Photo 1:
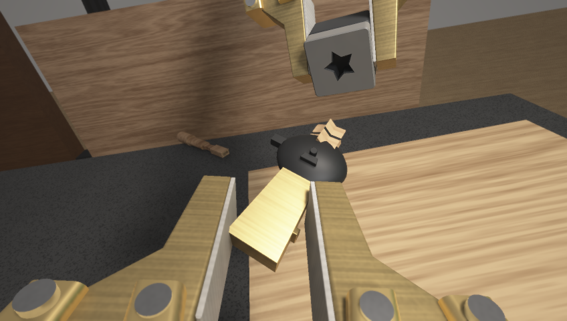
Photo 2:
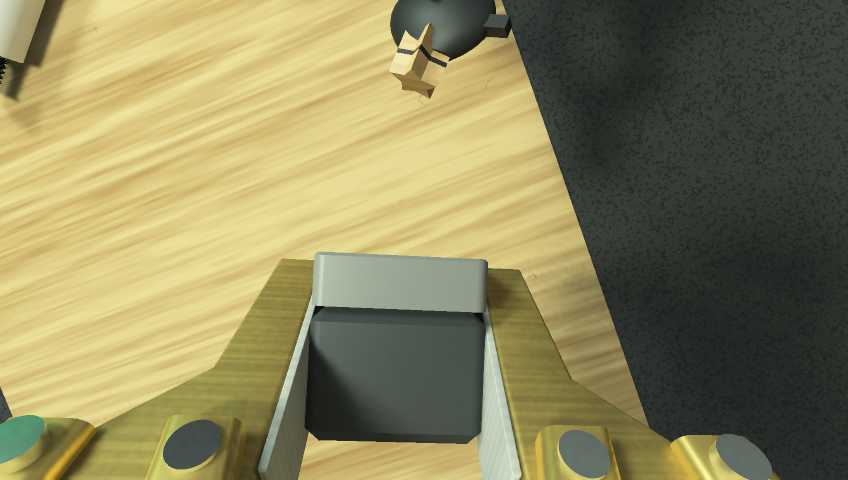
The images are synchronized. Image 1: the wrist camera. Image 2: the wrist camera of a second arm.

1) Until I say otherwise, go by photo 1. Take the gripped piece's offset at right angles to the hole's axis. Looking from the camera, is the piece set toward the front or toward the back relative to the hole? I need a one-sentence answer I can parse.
It is set toward the back.
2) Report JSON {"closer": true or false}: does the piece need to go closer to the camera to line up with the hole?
{"closer": true}
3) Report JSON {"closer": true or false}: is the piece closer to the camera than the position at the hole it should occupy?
{"closer": false}
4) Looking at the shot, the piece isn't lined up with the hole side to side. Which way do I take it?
Left
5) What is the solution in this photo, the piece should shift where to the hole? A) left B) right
A
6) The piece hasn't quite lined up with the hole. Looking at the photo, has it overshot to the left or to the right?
It has overshot to the right.
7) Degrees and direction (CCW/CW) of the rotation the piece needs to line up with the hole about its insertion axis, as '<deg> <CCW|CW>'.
26 CCW
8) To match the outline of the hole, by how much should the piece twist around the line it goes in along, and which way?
Anticlockwise, 26°.
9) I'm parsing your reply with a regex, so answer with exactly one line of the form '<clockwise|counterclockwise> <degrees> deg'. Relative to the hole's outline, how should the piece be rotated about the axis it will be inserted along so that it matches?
counterclockwise 26 deg
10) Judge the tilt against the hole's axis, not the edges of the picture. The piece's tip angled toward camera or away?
toward
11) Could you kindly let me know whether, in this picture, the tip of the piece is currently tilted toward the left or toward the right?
The tip is tilted toward the right.
